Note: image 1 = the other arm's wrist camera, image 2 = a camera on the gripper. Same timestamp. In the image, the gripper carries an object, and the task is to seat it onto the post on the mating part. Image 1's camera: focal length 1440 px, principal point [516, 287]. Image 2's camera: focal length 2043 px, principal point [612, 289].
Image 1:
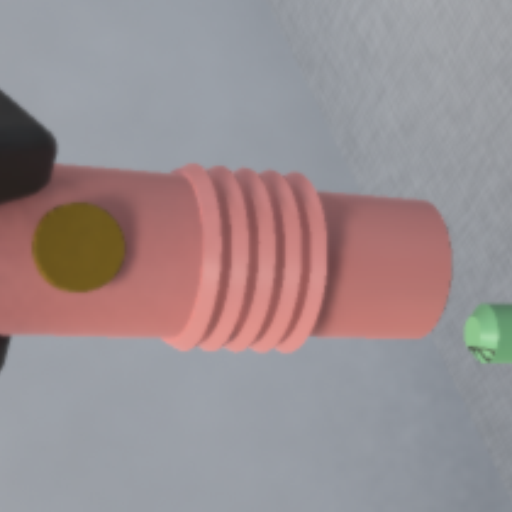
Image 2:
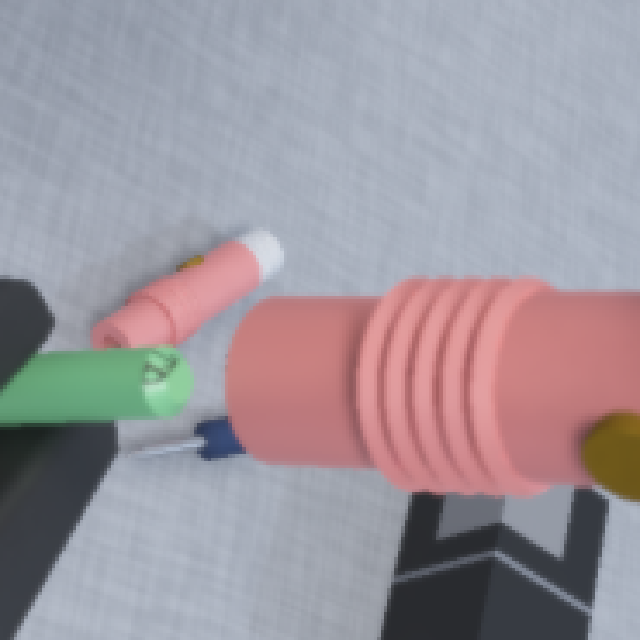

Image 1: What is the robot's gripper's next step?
Tilt the object's rear end 2° toward the bottom of the picture and 3° away from the viewer, pivoting on its leading end. Move the object 6.2 mm toward the bottom of the picture and 7.1 mm toward the viewer. Then slide it straight on.
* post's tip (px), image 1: [472, 333]
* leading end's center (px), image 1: [418, 269]
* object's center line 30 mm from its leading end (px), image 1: [112, 252]
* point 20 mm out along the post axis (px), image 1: [269, 337]
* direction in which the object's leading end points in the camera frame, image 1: [0.84, 0.04, 0.54]
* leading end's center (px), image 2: [275, 380]
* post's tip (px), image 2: [179, 381]
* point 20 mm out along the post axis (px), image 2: [400, 370]
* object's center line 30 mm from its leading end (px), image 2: [607, 389]
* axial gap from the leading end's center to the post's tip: 2.1 mm
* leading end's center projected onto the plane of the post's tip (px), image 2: [254, 381]
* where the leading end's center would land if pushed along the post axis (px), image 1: [437, 269]
